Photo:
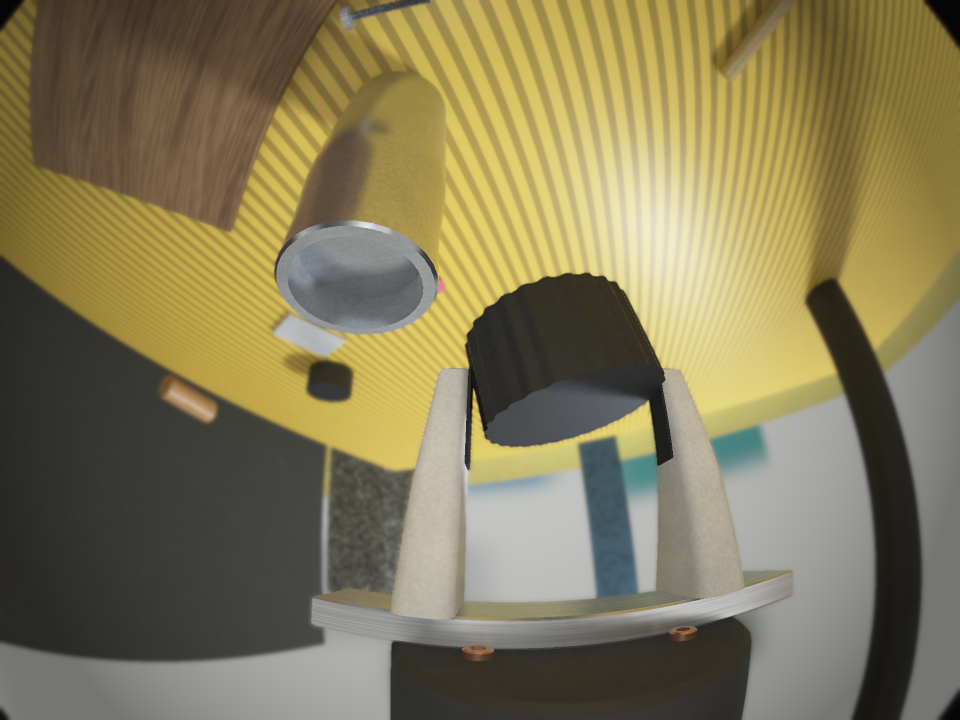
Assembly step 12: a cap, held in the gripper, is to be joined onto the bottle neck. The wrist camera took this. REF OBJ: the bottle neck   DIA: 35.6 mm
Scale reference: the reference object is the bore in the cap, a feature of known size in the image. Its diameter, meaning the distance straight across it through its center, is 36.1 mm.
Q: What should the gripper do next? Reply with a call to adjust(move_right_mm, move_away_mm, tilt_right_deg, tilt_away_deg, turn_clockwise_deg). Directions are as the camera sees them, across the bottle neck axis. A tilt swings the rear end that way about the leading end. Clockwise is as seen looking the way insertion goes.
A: adjust(-42.5, -13.0, -8, 1, 0)
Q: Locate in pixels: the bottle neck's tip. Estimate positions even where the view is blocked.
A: (354, 289)
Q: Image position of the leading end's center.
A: (549, 332)
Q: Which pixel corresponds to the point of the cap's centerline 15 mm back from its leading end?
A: (569, 389)
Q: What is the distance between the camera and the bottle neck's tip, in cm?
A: 7.7 cm
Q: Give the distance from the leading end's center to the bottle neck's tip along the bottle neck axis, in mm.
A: 4.4
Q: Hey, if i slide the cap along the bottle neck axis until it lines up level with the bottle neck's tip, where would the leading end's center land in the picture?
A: (546, 317)
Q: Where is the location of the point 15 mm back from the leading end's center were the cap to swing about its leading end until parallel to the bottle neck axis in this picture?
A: (560, 390)
